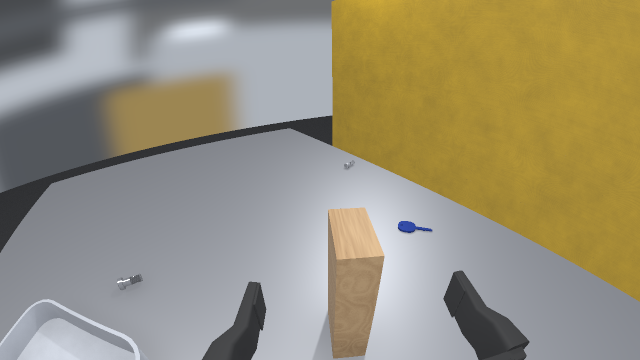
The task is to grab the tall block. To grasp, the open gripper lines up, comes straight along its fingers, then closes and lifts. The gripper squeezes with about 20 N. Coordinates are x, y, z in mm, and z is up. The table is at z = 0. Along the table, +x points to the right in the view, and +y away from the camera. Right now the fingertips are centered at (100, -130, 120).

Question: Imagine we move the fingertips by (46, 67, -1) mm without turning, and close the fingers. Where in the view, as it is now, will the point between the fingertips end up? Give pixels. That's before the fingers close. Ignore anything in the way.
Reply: (412, 220)

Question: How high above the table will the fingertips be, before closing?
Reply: 119 mm

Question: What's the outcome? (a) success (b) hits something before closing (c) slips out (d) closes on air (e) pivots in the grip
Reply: b

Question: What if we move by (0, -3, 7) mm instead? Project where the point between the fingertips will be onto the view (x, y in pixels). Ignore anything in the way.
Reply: (362, 289)

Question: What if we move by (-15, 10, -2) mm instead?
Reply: (329, 284)
